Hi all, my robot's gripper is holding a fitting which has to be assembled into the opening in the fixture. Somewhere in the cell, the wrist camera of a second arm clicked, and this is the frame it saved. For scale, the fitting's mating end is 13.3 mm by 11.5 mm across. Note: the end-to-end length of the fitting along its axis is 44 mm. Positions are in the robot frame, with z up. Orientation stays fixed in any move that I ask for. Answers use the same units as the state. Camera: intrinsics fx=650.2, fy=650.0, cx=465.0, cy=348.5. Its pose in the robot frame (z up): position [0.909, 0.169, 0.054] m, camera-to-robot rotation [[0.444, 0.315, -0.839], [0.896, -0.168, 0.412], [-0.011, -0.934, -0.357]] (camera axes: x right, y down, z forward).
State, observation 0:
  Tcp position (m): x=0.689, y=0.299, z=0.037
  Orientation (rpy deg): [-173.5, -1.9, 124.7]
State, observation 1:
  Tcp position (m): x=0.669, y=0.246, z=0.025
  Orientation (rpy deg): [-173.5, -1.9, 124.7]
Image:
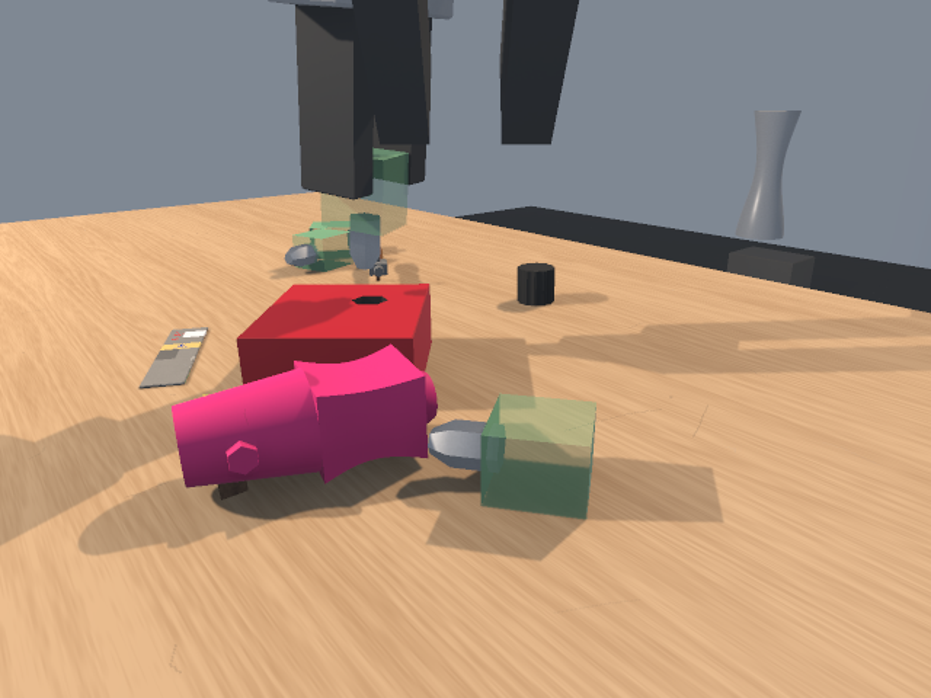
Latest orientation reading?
[-173.5, -1.9, 124.7]
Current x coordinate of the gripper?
0.669 m
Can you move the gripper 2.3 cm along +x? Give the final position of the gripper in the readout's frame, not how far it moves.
x=0.692, y=0.246, z=0.025
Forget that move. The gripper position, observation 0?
x=0.689, y=0.299, z=0.037
